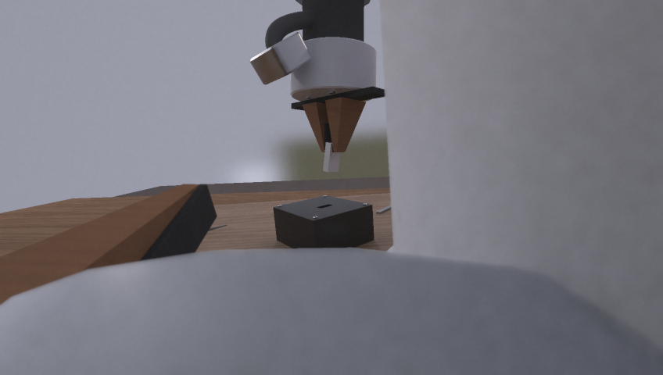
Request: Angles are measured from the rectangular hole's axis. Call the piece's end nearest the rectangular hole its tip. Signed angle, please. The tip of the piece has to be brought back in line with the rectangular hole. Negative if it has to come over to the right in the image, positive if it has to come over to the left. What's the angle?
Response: -11°
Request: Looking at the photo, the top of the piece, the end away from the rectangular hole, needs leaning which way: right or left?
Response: left
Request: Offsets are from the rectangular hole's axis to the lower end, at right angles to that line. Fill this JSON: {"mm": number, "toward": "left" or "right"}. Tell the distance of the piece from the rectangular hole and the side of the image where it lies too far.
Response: {"mm": 8.8, "toward": "right"}
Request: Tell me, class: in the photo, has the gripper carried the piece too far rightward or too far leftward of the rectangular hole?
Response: It has carried it too far rightward.
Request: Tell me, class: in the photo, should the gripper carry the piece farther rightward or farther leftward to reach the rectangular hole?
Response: It should carry it farther leftward.
